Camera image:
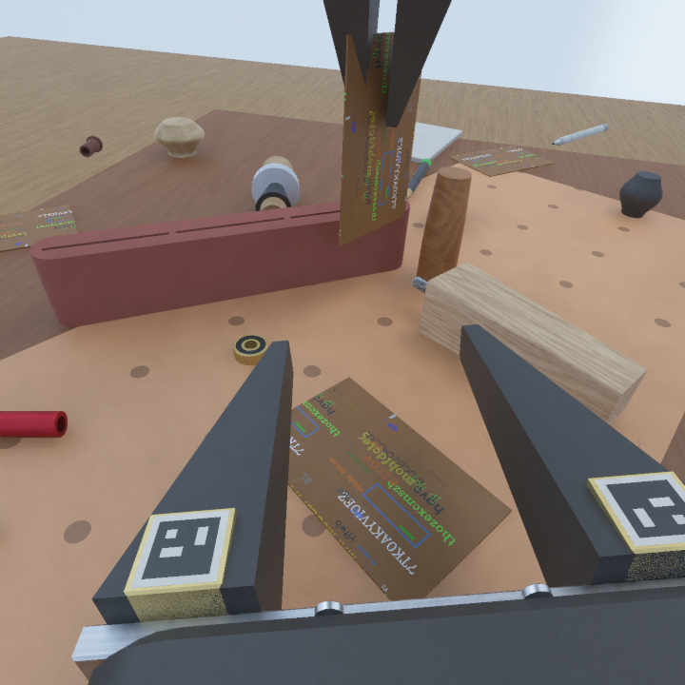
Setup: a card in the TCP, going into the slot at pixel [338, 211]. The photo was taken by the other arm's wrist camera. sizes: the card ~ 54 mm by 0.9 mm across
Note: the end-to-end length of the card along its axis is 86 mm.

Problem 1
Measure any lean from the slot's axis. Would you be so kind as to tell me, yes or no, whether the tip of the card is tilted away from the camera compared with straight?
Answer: No
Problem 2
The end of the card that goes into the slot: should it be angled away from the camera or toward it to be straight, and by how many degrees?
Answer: Away from the camera, 2°
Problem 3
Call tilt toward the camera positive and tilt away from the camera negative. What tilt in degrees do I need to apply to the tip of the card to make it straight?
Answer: -2°
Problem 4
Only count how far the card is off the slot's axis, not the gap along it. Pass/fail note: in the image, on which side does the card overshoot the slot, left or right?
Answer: Right
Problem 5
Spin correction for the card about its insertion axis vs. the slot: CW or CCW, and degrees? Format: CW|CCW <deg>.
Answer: CW 27
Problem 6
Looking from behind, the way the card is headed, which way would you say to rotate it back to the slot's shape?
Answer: Clockwise.
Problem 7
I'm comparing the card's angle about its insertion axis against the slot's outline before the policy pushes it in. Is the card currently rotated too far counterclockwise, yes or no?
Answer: Yes.
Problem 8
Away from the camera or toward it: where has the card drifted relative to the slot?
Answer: Toward it
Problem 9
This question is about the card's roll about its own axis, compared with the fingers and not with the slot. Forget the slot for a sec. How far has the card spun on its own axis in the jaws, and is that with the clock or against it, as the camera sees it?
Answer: 28 degrees with the clock
